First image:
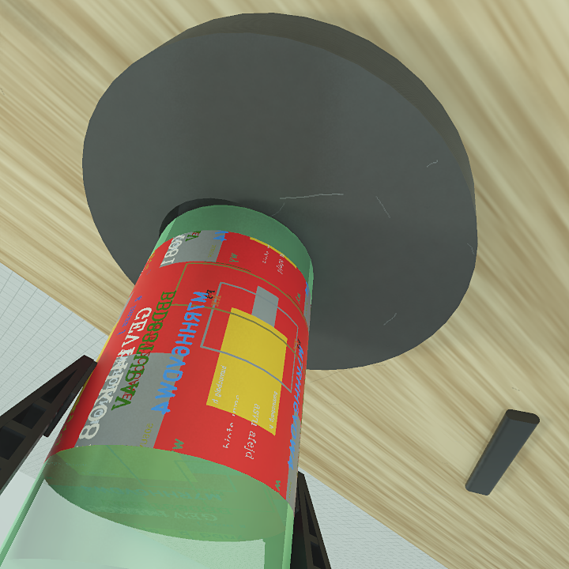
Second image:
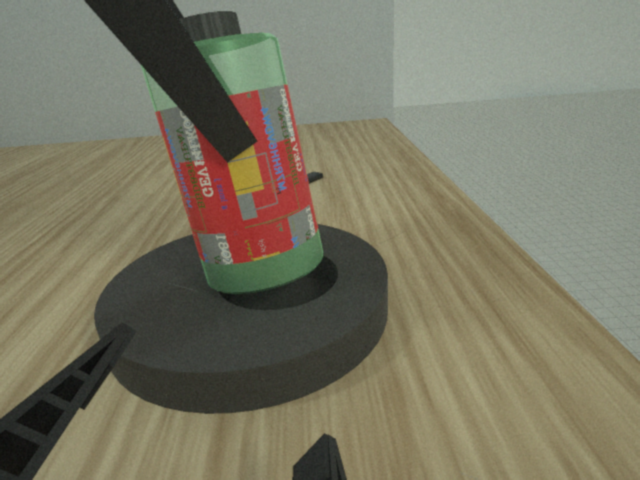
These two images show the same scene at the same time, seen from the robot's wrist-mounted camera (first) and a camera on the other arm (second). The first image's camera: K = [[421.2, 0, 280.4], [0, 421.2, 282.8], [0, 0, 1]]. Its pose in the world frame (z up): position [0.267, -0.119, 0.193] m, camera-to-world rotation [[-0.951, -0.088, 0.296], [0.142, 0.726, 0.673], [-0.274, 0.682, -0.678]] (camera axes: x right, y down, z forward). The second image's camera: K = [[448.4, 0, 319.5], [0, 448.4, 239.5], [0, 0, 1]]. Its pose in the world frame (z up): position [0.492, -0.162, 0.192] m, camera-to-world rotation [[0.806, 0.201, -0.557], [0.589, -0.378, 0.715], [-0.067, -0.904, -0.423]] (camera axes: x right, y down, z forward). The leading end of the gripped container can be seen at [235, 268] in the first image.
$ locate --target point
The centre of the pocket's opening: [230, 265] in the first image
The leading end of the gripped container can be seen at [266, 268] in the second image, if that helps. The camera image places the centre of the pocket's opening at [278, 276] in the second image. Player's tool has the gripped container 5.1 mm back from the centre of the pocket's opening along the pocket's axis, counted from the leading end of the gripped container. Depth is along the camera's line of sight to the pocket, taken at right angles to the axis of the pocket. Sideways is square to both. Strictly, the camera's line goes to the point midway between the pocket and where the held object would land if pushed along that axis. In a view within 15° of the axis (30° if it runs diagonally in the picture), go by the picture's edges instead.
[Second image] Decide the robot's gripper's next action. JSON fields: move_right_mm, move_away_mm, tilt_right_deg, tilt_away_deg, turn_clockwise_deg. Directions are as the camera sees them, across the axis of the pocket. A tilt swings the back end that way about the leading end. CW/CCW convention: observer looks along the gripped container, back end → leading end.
{"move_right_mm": 5.7, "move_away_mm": -1.3, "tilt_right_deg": 7, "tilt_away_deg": -7, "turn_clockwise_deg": 0}
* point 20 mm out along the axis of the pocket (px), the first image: [212, 298]
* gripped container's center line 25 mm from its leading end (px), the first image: [222, 314]
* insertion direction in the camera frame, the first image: [0.27, -0.68, 0.68]
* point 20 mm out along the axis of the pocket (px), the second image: [274, 243]
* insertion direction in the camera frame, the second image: [0.07, 0.90, 0.42]
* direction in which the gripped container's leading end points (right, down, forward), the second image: [0.20, 0.93, 0.32]
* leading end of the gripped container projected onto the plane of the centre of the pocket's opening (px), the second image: [267, 276]
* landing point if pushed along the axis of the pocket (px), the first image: [239, 260]
